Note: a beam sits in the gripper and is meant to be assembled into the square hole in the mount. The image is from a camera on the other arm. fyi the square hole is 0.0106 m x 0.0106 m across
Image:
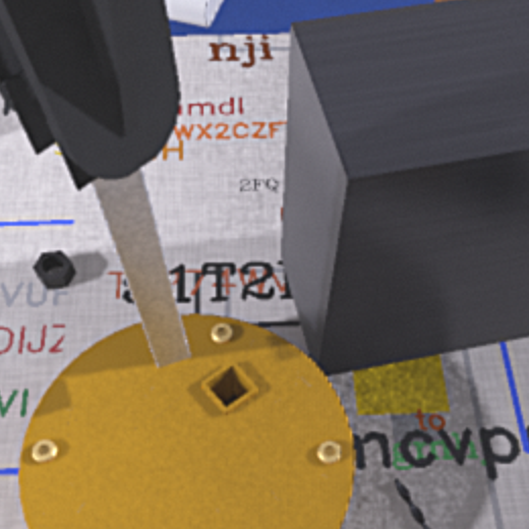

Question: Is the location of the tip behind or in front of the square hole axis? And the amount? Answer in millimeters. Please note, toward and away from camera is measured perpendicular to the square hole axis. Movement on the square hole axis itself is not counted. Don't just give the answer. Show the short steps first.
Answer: Tip at (169, 348), square hole at (229, 386)
Gap along the axis ≈ 15.8 mm
Pushed straight in, it lands at (175, 374)
Its miss has a component of 19.3 px away from the viewer
Scale that way ≈ 2.86 px/mm
Offset = 19.3 / 2.86 = 6.7 mm
Final answer: 6.7 mm behind
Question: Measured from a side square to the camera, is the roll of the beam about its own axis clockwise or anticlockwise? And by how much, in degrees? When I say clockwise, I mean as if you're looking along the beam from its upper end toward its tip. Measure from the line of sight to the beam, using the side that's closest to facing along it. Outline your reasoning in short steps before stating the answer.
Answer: Across its tip, its midline runs from (152, 354) to (186, 343)
Square to the camera, that would run from (152, 353) to (186, 343)
So it's rolled about 2° anticlockwise
Final answer: 2° anticlockwise
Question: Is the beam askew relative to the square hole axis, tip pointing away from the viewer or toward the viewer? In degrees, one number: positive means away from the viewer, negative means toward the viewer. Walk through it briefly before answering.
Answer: Tip at (169, 348)
50 mm back along its center line: (135, 237)
If it were straight, that would be at (143, 232)
The difference has a component of 3.4 px toward the viewer
At about 3.54 px/mm, that's 3.4 / 3.54 = 1.0 mm
Its upper end leans asin(1.0 / 50) = 1° that way, so its tip points away from the viewer
Final answer: 1
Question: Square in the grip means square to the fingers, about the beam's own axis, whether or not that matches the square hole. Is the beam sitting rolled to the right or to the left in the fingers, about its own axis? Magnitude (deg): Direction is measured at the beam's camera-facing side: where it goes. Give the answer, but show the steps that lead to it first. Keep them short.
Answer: Across its tip, its midline runs from (152, 354) to (186, 343)
Square in the fingers, that would run from (156, 359) to (182, 338)
So it's rolled about 23° to the left
Final answer: 23° left
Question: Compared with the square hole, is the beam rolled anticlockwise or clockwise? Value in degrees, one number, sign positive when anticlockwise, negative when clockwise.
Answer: -18
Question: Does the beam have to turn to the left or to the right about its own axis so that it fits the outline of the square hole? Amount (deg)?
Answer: 18° right
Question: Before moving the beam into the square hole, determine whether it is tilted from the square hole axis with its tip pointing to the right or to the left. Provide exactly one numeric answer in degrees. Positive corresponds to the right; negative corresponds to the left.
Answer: 2
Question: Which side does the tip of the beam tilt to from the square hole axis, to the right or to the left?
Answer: Right
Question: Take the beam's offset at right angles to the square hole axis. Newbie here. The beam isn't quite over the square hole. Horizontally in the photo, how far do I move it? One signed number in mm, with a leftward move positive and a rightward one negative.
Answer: -15.7 mm
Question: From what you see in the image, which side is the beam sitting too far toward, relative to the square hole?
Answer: The left
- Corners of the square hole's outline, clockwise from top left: (205, 383), (232, 365), (253, 388), (226, 407)
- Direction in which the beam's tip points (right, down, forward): [0.02, 0.41, 0.91]
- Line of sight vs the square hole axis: 28°
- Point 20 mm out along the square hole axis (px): (226, 352)
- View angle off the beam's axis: 31°
